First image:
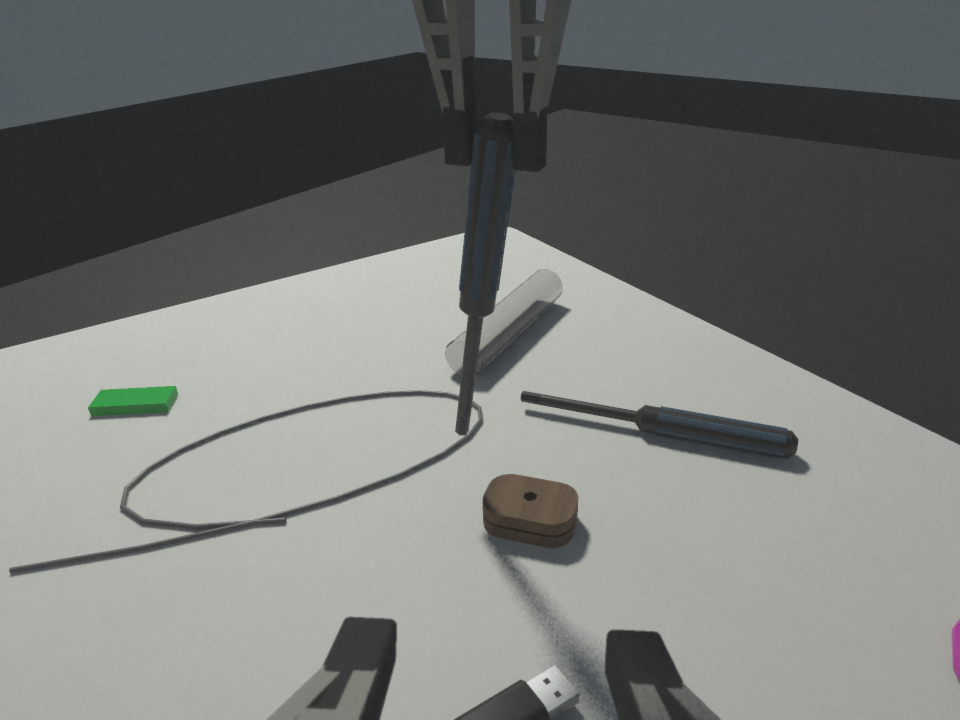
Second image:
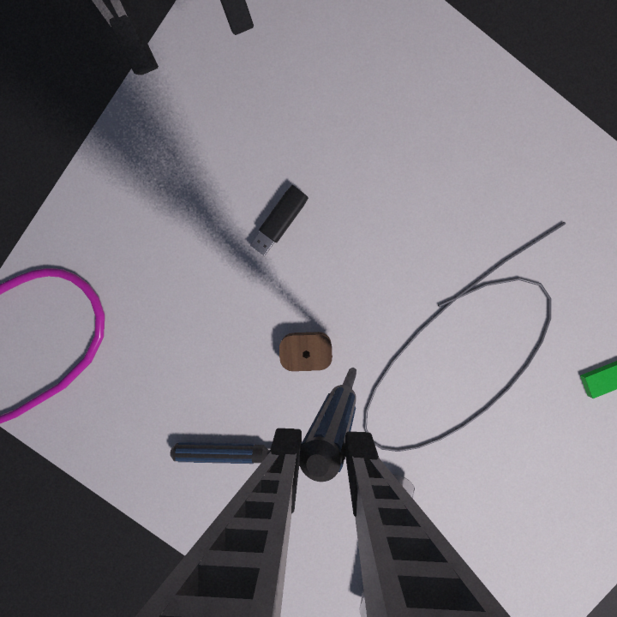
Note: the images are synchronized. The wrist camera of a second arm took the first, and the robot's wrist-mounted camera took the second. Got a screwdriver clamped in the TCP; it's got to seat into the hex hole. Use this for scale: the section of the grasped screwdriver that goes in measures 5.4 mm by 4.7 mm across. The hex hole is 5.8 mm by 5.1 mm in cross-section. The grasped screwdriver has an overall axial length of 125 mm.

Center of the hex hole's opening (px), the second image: (306, 354)

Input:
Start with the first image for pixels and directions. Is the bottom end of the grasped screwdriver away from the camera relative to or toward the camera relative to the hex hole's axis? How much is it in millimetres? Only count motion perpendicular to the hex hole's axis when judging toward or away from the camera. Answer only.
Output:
16.0 mm away

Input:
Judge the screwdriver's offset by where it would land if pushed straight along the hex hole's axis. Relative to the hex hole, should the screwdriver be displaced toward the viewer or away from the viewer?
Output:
Toward the viewer
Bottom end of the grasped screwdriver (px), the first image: (461, 431)

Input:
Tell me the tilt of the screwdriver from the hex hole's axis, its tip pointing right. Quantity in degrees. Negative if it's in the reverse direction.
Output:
-8
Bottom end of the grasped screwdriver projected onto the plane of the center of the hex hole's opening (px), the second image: (350, 363)
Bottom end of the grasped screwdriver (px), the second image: (352, 371)
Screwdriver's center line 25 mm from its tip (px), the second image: (349, 380)
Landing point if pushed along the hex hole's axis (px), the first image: (464, 472)
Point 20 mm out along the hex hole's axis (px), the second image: (304, 361)
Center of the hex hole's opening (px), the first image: (530, 496)

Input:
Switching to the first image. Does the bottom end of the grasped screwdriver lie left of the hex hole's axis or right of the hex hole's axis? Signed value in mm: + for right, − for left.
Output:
-26.1

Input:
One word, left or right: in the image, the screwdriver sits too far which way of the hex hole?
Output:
left
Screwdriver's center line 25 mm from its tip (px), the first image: (467, 382)
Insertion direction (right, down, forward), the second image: [0.02, -0.10, 1.00]
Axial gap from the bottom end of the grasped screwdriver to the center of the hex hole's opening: 20.2 mm
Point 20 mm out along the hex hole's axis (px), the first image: (530, 455)
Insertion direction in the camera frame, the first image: [0.03, 0.86, 0.51]
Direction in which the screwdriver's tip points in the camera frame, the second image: [0.19, -0.03, 0.98]

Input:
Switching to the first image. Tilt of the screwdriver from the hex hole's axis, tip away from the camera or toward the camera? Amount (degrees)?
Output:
7° away

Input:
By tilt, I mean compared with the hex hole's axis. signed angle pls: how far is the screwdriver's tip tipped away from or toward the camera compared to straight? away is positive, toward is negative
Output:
+7°
